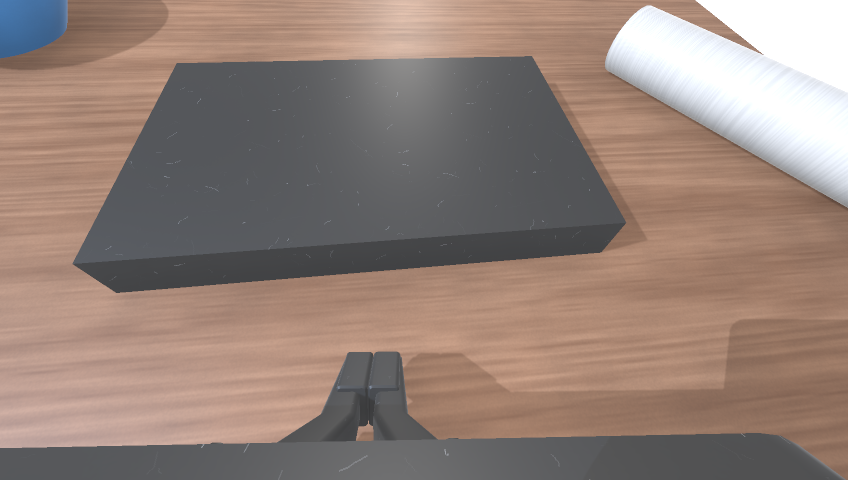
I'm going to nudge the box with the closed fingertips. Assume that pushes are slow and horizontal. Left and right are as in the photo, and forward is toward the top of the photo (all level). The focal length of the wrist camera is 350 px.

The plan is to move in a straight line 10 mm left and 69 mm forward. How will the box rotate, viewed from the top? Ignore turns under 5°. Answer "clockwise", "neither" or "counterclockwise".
neither
